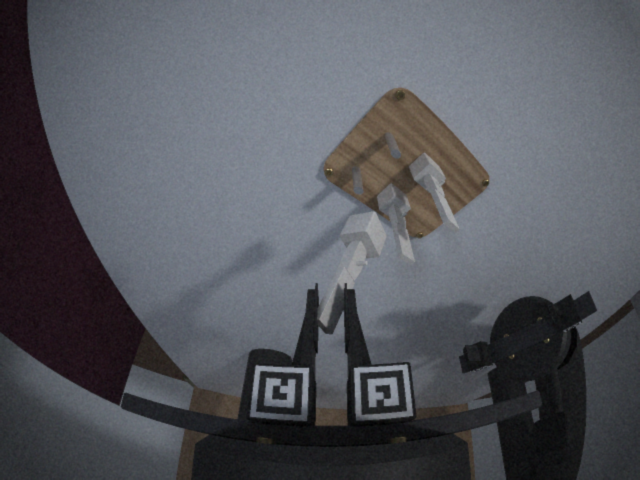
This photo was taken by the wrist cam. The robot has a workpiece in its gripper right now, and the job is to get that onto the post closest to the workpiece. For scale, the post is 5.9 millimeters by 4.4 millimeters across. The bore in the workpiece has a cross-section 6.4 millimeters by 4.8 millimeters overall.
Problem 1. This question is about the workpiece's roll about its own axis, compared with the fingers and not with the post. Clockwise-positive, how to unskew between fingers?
+29°

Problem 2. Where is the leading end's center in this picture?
(368, 225)

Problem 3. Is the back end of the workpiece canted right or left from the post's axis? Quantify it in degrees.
left, 20°

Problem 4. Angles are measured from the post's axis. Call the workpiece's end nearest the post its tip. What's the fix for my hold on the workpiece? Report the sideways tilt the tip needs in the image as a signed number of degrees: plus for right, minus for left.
-20°

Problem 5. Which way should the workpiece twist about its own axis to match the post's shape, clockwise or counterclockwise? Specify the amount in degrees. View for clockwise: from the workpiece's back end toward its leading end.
counterclockwise, 23°

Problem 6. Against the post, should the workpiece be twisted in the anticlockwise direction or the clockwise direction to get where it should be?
anticlockwise

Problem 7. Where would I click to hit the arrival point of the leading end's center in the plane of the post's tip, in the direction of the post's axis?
(364, 192)

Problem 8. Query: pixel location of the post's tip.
(358, 190)

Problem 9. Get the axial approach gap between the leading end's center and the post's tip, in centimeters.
2.64 cm

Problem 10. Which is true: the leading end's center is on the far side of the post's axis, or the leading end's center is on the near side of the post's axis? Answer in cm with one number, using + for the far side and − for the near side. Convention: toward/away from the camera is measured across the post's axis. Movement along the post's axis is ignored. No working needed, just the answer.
0.18
